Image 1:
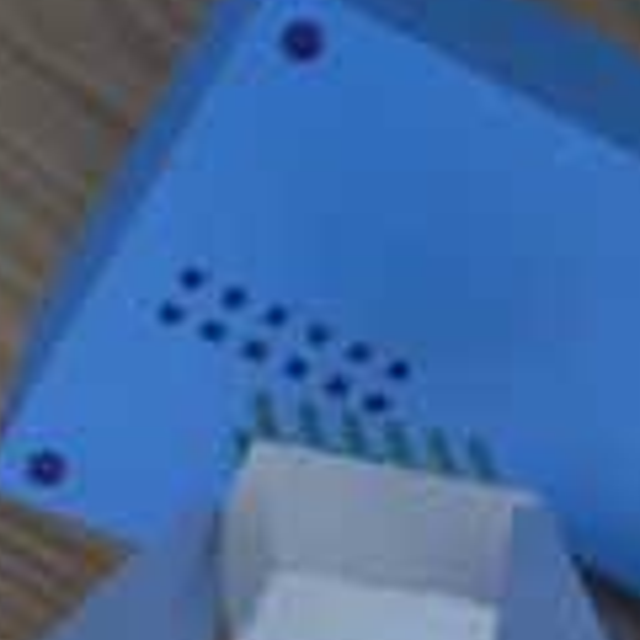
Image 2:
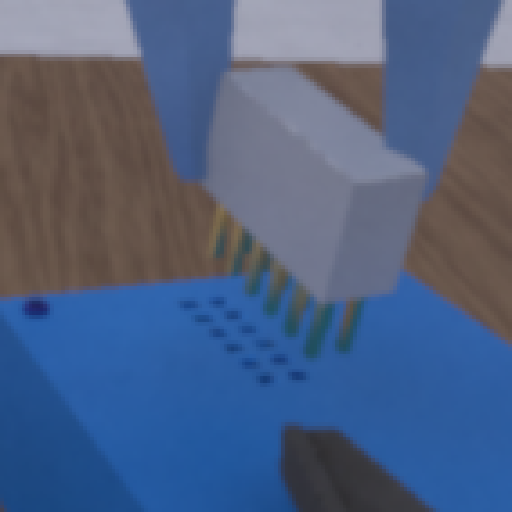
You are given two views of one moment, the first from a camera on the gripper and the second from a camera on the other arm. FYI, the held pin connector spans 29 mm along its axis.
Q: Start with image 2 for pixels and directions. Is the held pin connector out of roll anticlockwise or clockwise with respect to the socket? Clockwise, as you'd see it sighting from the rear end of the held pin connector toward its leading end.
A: anticlockwise

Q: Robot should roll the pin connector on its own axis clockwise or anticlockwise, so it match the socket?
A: clockwise

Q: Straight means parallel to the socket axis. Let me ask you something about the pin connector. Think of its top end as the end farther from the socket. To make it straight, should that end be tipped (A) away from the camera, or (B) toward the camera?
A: A

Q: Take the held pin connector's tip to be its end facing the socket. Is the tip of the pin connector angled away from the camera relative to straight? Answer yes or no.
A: yes

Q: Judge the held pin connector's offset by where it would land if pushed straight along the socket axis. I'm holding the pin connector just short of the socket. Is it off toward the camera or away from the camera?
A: It's off toward the camera.

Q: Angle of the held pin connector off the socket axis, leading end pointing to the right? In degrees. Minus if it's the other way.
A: -6

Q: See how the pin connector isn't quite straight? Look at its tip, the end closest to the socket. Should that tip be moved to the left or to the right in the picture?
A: Right

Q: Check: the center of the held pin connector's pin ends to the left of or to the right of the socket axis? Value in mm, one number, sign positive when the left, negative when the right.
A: -4.3

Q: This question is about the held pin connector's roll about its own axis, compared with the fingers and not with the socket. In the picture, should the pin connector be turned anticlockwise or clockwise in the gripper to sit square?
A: anticlockwise

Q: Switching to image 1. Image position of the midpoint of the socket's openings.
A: (287, 344)

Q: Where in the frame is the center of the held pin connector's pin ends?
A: (361, 438)

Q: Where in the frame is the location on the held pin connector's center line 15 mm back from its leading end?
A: (386, 534)

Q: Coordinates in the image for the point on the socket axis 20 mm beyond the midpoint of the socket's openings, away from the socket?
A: (279, 453)

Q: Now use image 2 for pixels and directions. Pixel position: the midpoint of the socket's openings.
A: (241, 337)

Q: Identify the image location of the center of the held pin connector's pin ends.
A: (275, 300)

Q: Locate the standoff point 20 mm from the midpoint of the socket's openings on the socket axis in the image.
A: (254, 214)

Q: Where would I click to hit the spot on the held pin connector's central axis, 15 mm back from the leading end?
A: (297, 210)

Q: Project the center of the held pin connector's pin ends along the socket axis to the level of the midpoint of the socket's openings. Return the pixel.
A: (267, 367)

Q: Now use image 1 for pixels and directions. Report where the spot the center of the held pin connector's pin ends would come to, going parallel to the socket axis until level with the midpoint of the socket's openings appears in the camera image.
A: (361, 382)
